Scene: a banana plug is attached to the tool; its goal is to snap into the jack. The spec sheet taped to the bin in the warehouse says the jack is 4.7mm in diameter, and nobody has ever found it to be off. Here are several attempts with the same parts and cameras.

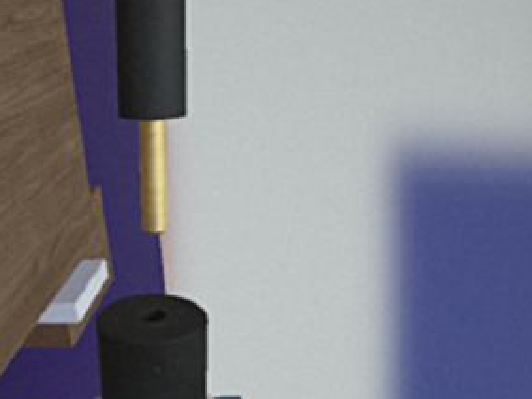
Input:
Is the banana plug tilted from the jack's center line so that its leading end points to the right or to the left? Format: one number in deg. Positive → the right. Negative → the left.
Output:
0

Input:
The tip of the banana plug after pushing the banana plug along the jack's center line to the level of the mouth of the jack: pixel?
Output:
[156, 306]

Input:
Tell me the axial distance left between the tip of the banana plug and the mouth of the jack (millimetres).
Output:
12.6

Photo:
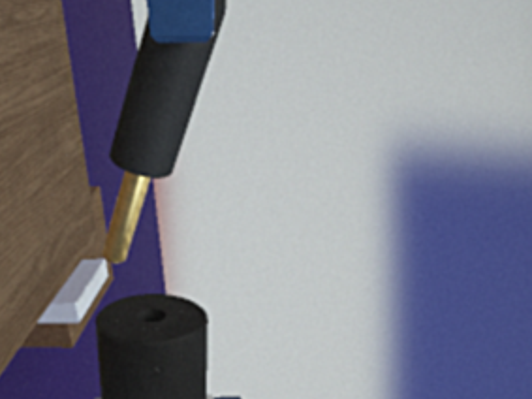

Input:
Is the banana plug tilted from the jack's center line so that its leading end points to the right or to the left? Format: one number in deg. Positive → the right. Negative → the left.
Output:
-16

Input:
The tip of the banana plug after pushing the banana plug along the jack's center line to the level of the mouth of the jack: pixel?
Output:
[115, 294]

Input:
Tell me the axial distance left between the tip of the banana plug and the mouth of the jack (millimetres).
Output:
6.5

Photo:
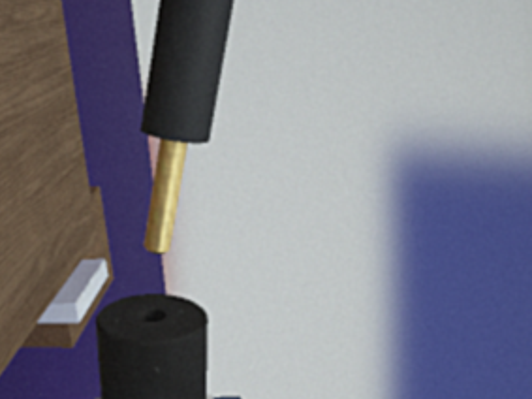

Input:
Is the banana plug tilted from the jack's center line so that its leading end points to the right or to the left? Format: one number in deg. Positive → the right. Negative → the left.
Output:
-10

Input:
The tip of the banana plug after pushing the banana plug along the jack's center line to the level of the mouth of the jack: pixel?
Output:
[157, 312]

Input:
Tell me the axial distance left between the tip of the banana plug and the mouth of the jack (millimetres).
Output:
10.4

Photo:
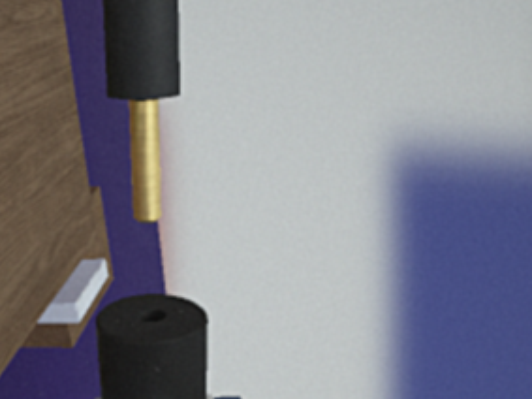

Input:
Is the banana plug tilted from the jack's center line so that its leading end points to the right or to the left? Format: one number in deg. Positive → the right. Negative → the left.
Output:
0

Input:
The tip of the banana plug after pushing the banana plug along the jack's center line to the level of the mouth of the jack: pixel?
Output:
[150, 322]

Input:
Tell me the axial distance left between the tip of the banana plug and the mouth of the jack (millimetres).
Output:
16.3
